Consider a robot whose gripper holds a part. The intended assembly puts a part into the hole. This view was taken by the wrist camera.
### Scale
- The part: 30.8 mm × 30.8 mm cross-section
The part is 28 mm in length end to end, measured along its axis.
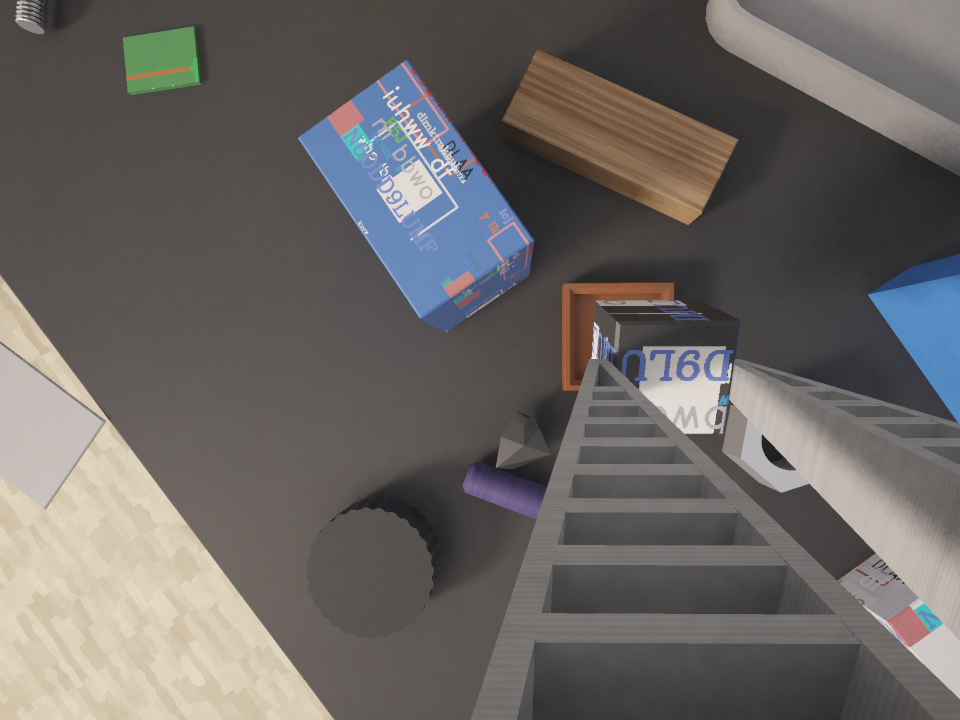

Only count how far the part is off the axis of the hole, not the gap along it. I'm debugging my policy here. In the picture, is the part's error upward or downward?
Downward
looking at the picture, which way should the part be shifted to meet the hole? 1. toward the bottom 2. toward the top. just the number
2
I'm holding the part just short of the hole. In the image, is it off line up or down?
down
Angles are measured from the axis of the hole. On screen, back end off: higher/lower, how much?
Lower, 19°
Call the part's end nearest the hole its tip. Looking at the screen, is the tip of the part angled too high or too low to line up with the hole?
Too high
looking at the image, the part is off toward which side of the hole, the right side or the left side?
the left side
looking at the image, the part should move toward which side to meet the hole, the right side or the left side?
the right side
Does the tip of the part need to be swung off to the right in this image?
Yes.
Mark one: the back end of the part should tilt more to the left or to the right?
left
